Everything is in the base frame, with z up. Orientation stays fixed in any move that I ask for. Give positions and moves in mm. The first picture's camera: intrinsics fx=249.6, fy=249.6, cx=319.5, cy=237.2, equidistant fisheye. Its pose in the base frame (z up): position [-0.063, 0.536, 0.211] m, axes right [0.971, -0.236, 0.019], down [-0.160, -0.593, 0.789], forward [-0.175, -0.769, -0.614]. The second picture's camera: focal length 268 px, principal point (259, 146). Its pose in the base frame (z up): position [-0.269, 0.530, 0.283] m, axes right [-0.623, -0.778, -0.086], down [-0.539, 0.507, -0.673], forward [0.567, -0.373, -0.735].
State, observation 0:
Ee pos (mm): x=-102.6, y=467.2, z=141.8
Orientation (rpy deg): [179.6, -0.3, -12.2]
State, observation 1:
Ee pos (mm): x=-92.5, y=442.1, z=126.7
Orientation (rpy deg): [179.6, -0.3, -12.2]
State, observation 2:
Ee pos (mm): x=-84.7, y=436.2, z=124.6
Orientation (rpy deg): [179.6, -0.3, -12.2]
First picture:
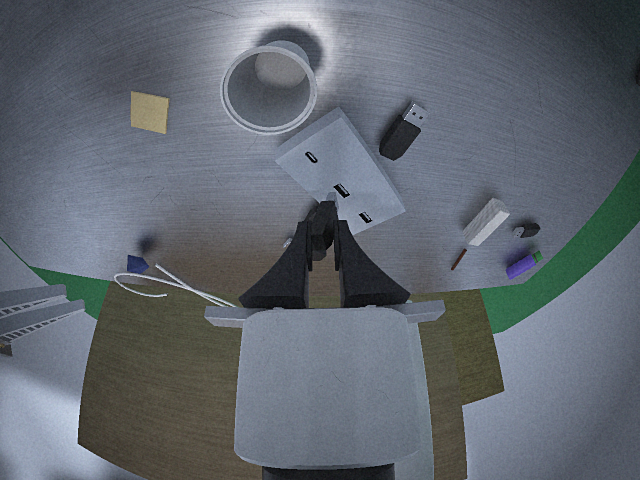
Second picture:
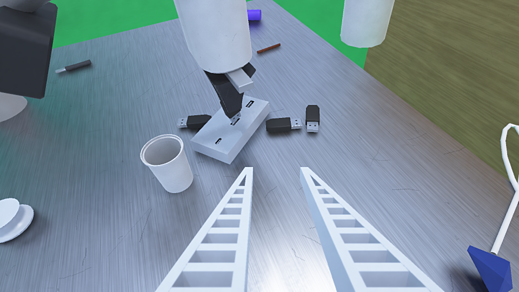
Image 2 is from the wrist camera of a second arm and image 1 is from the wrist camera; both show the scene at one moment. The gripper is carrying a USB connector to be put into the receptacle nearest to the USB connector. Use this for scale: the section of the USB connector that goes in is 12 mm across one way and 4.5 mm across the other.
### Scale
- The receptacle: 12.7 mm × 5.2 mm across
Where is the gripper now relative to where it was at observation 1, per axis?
x=7.8, y=-5.9, z=-2.1
